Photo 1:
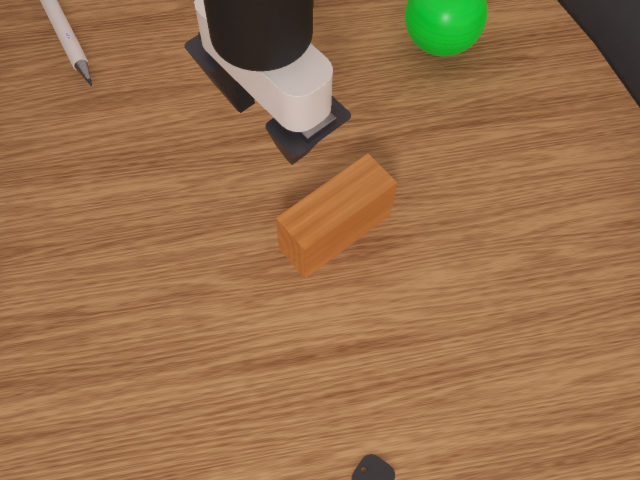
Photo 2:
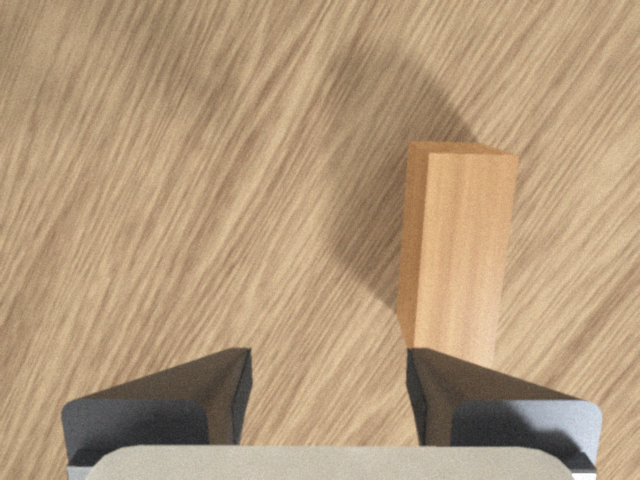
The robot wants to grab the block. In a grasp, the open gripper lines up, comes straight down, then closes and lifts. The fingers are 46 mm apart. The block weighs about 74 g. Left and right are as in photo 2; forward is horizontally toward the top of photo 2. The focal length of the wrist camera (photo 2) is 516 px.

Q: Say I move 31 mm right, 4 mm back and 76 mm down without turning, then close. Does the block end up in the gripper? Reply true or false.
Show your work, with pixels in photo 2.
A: Open fingertips: (346, 288) and (450, 288)
Their height above the table: 16 mm
Way in: a finger hits the block at (469, 332).
Answer: false

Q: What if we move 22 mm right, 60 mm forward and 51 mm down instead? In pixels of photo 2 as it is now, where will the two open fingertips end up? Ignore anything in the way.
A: (327, 147) and (454, 146)

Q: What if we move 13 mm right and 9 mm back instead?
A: (295, 392) and (447, 392)

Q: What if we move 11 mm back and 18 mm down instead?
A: (260, 367) and (397, 367)

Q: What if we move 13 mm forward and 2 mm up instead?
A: (249, 329) and (409, 329)

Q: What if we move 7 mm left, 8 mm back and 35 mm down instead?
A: (247, 337) and (372, 337)
